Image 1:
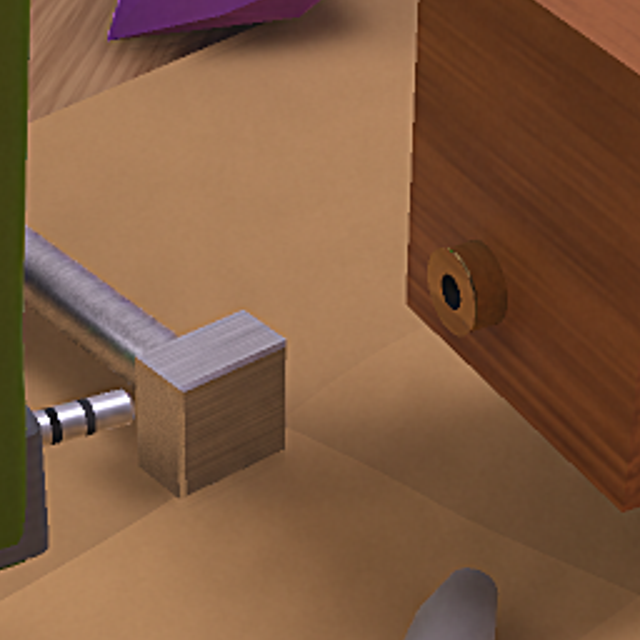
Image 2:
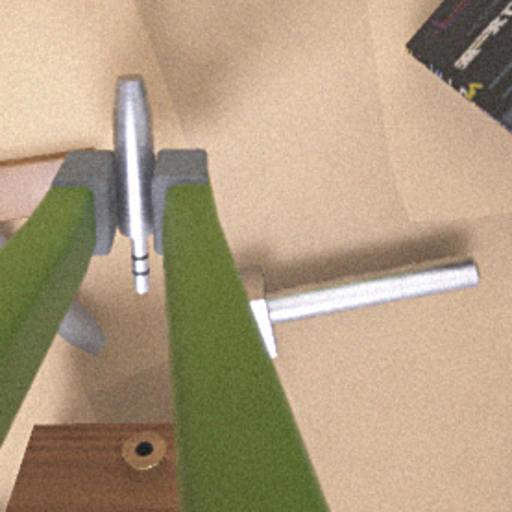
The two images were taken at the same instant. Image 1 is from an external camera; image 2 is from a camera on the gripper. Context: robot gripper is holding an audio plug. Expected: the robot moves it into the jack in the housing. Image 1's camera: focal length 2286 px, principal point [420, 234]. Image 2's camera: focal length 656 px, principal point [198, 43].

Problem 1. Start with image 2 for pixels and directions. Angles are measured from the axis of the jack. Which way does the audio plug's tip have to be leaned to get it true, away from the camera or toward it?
Toward

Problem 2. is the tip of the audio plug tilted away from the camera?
yes

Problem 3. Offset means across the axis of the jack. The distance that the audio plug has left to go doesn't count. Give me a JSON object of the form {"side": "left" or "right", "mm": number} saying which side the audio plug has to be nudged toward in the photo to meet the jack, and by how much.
{"side": "left", "mm": 1.1}

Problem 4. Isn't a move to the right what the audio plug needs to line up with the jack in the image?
No

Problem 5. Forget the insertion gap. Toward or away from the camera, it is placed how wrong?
Too far away from the camera

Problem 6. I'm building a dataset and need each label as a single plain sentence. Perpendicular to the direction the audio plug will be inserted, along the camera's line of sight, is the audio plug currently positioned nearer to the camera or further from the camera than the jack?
It is positioned further from the camera.

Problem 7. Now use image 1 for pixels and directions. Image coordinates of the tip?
[129, 405]

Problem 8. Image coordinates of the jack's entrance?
[451, 291]

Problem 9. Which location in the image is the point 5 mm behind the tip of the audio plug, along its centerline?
[81, 418]

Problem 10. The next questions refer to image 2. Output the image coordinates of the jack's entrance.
[144, 449]

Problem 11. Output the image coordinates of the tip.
[141, 289]

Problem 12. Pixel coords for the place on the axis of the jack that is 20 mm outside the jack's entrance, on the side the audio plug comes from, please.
[140, 366]

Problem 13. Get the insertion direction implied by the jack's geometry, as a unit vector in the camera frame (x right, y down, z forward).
[0.02, 0.98, 0.21]

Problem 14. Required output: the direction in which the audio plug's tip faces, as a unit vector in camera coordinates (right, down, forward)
[0.03, 0.97, 0.25]

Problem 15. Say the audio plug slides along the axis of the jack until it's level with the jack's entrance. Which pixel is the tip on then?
[148, 437]

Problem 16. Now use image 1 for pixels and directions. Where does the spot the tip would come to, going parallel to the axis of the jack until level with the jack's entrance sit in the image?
[446, 312]

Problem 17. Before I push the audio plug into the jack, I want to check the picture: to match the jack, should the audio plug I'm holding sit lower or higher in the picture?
higher
